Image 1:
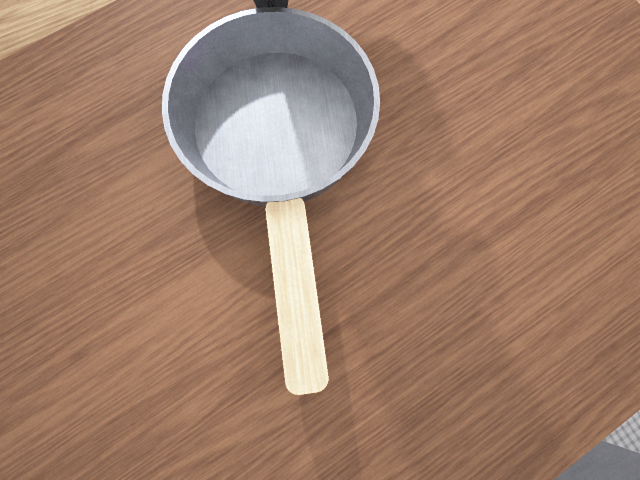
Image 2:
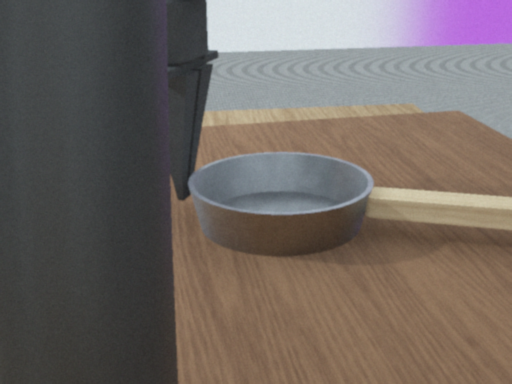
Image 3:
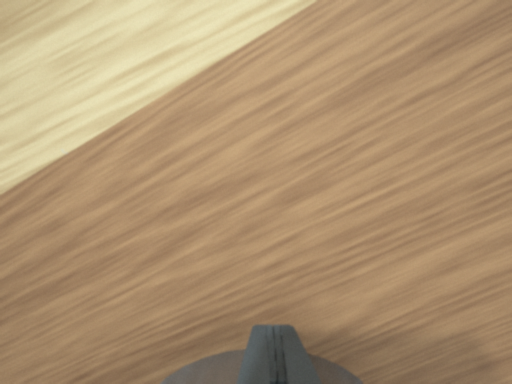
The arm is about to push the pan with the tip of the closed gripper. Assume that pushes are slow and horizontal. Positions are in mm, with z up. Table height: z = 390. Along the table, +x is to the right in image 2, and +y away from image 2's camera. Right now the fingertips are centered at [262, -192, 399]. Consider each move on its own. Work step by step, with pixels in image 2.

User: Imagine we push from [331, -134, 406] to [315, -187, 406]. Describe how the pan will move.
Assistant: Center of mass: [293, 209]
Path: [275, 163] to [256, 185]
Looking along the push, its line passes 35 mm right of the center of mass.
Pushing on the right turns it counterclockwise.
Answer: It slides, and turns counterclockwise by about 20° (seen from above).

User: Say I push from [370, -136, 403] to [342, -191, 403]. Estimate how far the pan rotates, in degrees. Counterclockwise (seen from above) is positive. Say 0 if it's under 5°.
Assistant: Center of mass: [293, 209]
Path: [324, 167] to [292, 191]
Looking along the push, its line passes 14 mm right of the center of mass.
Pushing on the right turns it counterclockwise.
Answer: 9

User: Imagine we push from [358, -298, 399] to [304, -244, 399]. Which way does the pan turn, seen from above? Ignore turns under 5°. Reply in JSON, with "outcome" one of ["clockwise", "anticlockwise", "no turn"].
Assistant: Center of mass: [293, 209]
Path: [327, 257] to [240, 224]
Looking along the push, its line passes 42 mm left of the center of mass.
Pushing on the left turns it clockwise.
Answer: {"outcome": "clockwise"}

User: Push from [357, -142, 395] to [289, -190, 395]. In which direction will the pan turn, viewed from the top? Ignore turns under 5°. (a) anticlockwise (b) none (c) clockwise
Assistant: Center of mass: [293, 209]
Path: [308, 179] to [221, 201]
Looking along the push, its line passes 56 mm right of the center of mass.
Pushing on the right turns it counterclockwise.
Answer: a

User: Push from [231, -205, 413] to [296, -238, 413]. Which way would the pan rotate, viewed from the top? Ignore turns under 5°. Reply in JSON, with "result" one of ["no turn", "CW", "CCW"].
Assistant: Center of mass: [293, 209]
Path: [140, 185] to [228, 201]
Looking along the push, its line passes 35 mm right of the center of mass.
Pushing on the right turns it counterclockwise.
Answer: {"result": "CCW"}

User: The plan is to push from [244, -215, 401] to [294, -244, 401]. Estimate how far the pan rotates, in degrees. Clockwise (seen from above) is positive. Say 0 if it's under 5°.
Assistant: Center of mass: [293, 209]
Path: [157, 207] to [226, 221]
Looking along the push, its line passes 42 mm right of the center of mass.
Pushing on the right turns it counterclockwise.
Answer: -14

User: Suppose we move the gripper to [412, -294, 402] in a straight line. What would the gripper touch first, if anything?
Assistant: Path of the gripper's tip: [184, 197] to [416, 249]
Height above the table: 9 mm to 12 mm
After 7 mm, a finger hits the pan at [193, 173].
Answer: The pan
